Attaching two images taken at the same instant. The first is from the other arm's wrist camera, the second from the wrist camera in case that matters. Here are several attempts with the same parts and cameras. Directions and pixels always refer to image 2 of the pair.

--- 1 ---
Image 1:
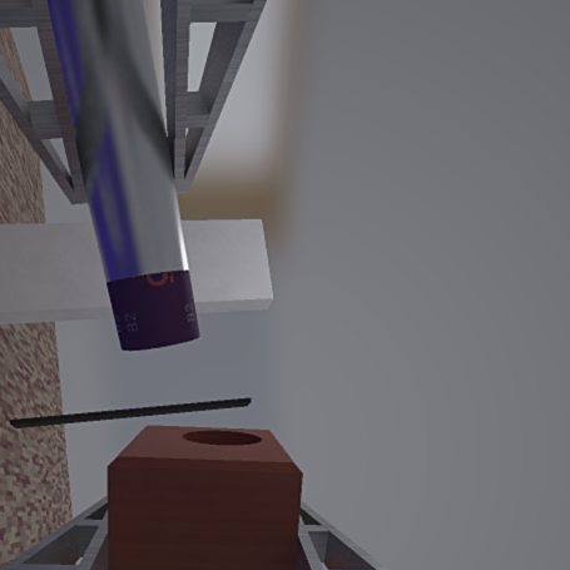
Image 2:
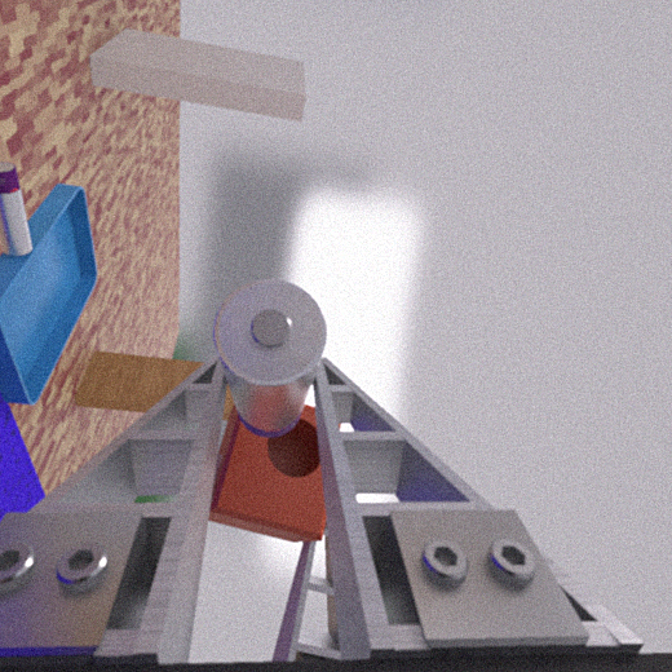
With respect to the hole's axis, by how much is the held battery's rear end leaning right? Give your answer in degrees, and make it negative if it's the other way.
-12.7
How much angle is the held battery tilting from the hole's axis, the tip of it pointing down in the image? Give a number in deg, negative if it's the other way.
-5.0
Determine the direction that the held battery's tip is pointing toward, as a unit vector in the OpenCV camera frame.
[-0.05, 0.38, 0.92]

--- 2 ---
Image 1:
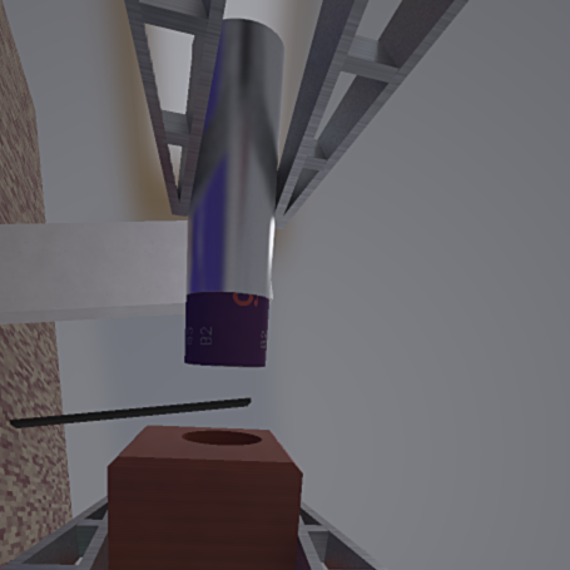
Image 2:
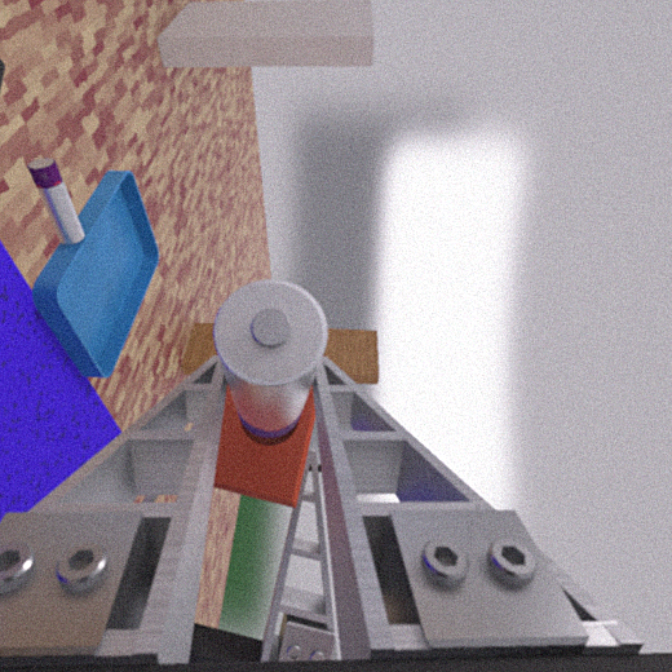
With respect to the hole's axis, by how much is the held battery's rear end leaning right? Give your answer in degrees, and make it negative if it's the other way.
0.0
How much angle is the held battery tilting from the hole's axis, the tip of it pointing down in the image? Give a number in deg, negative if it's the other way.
0.0
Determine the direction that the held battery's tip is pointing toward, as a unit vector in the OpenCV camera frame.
[-0.05, 0.38, 0.92]

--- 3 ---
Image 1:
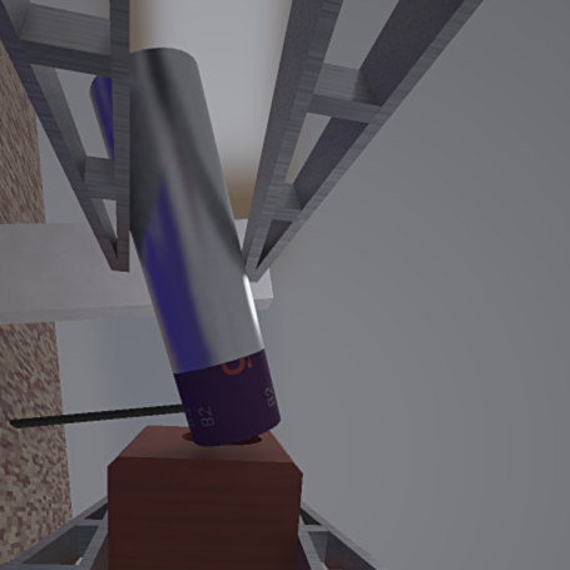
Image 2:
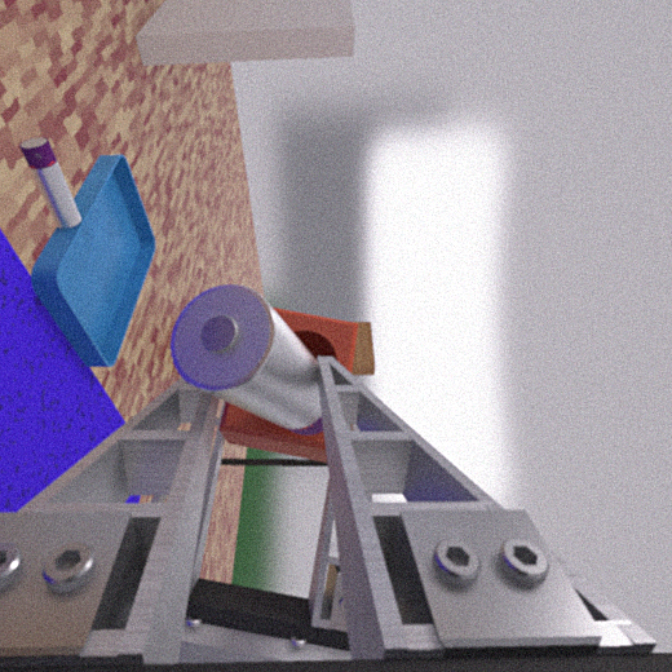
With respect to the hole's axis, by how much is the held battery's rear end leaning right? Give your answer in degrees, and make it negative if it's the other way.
-18.0
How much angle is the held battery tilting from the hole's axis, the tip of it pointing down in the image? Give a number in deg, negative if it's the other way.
-1.1
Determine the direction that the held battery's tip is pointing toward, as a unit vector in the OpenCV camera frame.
[0.26, 0.35, 0.90]

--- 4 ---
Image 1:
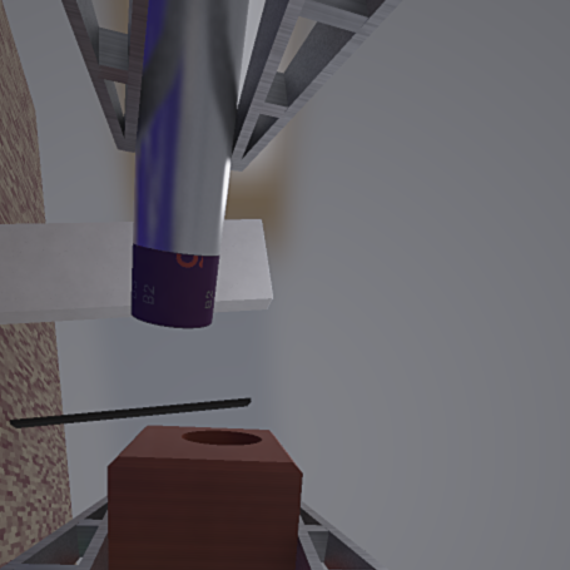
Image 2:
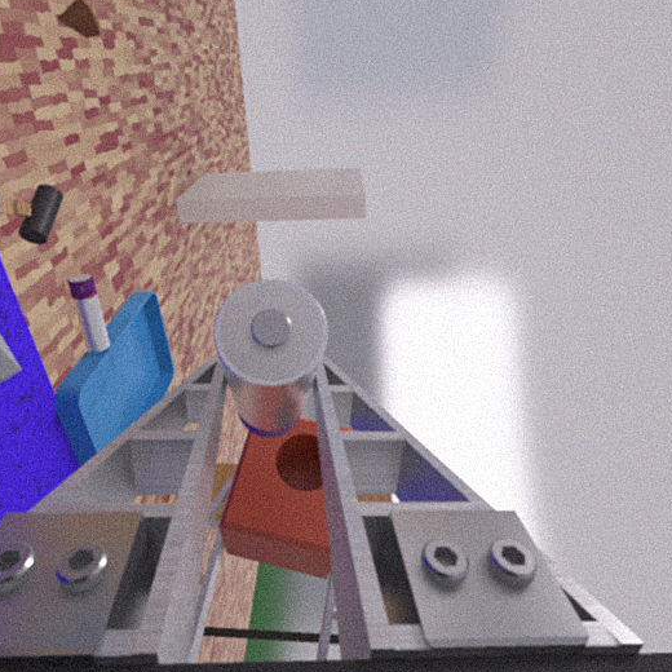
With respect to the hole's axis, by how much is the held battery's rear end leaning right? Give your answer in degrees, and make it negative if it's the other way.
1.9
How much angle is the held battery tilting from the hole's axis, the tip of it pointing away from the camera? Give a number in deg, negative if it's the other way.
17.4
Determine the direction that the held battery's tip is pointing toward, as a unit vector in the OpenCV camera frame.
[-0.05, 0.38, 0.92]
